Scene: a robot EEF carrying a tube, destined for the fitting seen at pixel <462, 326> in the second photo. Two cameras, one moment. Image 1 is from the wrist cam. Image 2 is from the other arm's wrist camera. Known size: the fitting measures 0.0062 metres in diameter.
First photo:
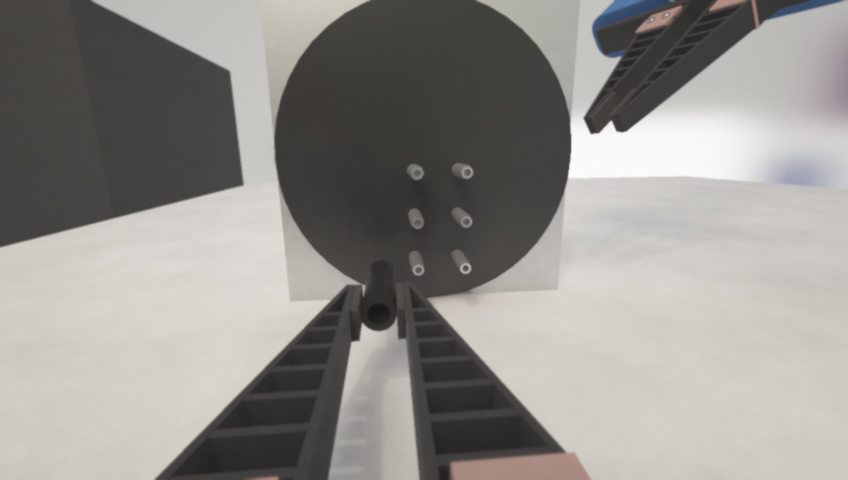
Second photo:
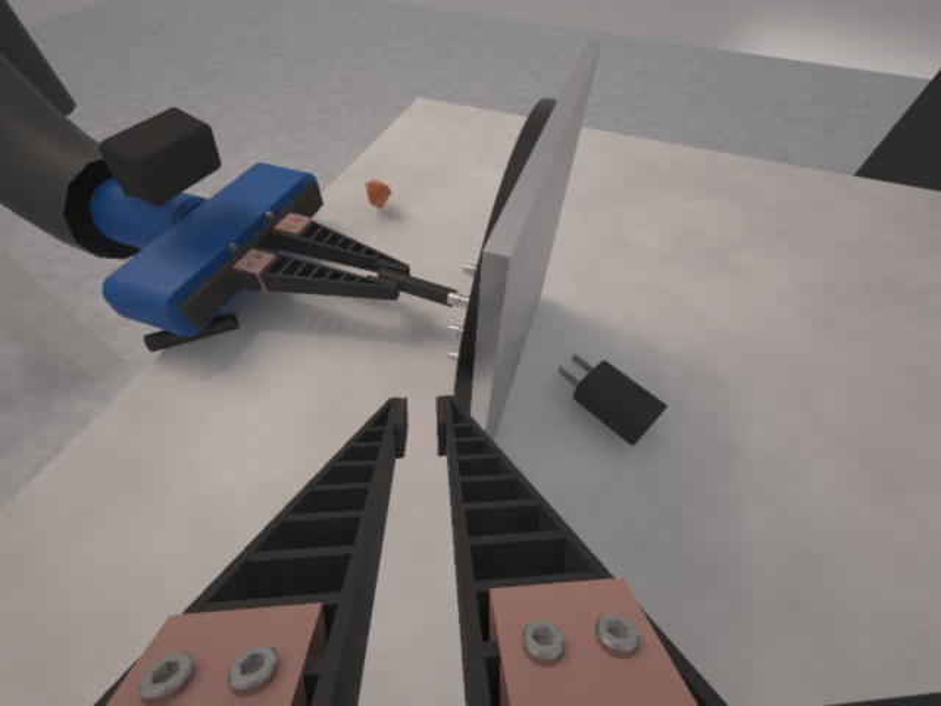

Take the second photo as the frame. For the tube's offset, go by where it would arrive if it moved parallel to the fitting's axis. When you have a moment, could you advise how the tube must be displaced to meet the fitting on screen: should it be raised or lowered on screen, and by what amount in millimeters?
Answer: Lowered, 13.9 mm
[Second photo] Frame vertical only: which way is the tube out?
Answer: Toward the top
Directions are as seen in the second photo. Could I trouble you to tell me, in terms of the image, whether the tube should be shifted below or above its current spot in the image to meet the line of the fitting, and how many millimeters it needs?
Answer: Below, 13.9 mm
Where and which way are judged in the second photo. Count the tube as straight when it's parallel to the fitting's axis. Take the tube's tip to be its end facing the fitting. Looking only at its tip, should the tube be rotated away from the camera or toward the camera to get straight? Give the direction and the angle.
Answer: Toward the camera, 2°
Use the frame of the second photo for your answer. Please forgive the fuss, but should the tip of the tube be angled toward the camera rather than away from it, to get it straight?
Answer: Yes
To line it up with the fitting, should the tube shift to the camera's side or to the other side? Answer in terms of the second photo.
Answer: the camera's side
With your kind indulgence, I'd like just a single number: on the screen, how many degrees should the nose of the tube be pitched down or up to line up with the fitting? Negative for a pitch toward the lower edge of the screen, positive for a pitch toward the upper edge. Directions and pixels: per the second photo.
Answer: +2°
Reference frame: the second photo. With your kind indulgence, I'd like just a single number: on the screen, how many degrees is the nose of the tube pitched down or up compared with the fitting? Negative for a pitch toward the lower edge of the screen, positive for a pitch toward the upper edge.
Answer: -2°
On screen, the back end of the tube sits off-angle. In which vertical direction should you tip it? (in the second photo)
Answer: Down
